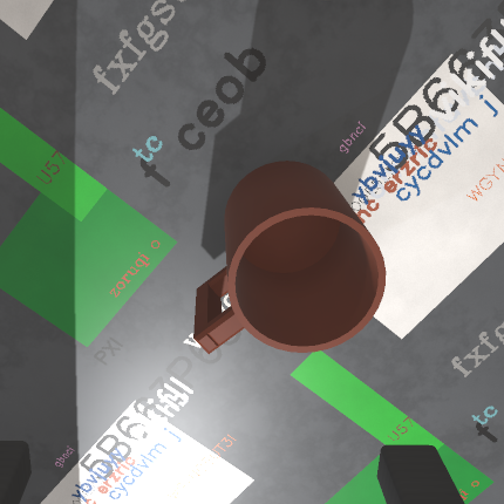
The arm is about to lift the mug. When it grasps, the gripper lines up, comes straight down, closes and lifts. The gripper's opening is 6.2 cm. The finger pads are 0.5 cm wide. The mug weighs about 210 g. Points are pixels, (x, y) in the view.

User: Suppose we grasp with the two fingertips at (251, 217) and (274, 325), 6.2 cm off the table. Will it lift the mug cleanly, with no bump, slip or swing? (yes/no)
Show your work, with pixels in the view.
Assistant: Way in: a finger hits the mug at (261, 232).
Answer: no
